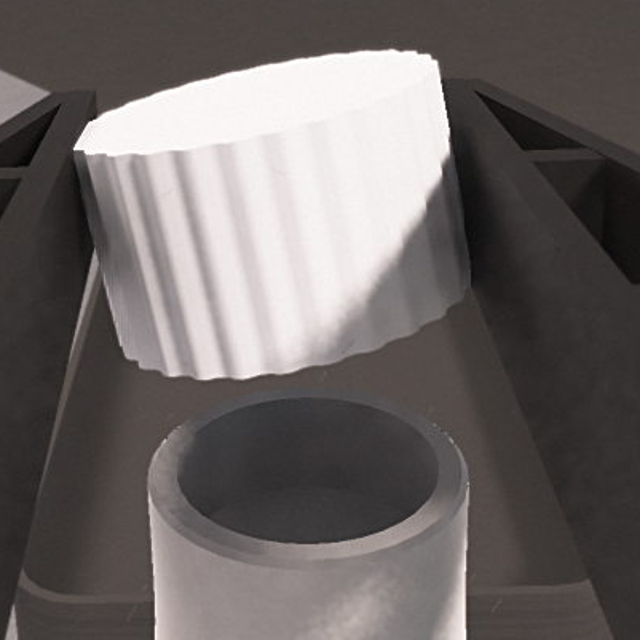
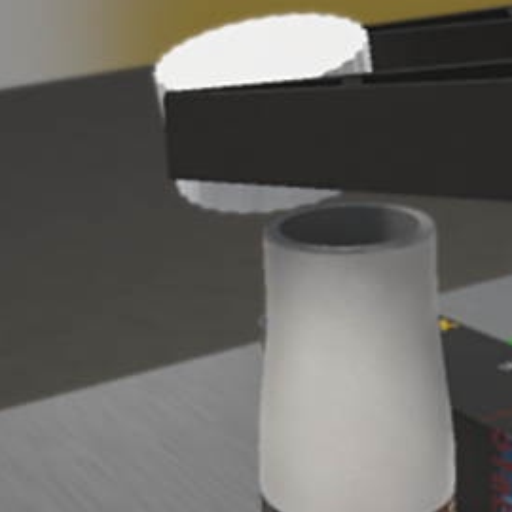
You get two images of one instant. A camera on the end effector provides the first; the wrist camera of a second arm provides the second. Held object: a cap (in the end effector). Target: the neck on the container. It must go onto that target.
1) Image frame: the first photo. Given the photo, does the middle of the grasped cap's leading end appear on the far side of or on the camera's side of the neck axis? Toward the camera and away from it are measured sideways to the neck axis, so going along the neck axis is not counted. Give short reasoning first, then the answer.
The first photo: bottom at (295, 299), neck at (307, 463)
The second photo: bottom at (278, 165), neck at (348, 225)
Let g be the gap along the axis, d the offset away from the first photo's camera, and s the offset to the right in the first photo
s ≈ -0.9 mm
In the first photo it looks 15.6 mm out along the axis: 0.84 g + 0.54 d = 15.6
In the second photo it looks -11.5 mm across the axis (right is positive): -1.0 d + 0.05 s = -11.5
Solving: g = 11.2 mm, d = 11.5 mm
Answer: far side
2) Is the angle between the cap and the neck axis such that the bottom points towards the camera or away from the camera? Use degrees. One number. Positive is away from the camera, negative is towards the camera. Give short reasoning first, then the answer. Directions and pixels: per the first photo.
If it were straight, the cap would be seen about 65° from end-on
It's seen about 70° from end-on
Its top leans 70 - 65 = 5° away from the camera, so its bottom points towards the camera
Answer: -5
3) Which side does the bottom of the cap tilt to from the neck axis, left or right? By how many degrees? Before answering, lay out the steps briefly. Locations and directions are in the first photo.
Bottom at (295, 299)
20 mm back along its center line: (251, 101)
If it were straight, that would be at (291, 102)
The difference has a component of 40.4 px left
At about 10.79 px/mm, that's 40.4 / 10.79 = 3.7 mm
Its top leans asin(3.7 / 20) = 11° that way, so its bottom points right
Answer: right, 11 deg
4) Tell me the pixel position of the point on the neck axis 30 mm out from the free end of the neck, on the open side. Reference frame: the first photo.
(302, 153)
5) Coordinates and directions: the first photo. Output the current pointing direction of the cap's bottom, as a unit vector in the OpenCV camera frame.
[0.21, 0.95, 0.24]
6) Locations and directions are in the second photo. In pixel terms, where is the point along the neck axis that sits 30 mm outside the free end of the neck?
(343, 50)
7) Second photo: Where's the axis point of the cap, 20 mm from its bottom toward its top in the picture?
(259, 54)
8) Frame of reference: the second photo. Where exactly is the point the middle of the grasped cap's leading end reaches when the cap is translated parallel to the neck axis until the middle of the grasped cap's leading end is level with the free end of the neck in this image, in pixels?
(281, 228)
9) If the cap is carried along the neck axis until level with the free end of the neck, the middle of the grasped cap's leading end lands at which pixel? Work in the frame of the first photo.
(297, 400)
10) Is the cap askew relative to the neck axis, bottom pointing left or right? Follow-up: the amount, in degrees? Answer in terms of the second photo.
right, 6 deg
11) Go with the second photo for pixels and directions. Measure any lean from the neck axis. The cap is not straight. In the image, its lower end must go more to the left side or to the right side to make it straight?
left
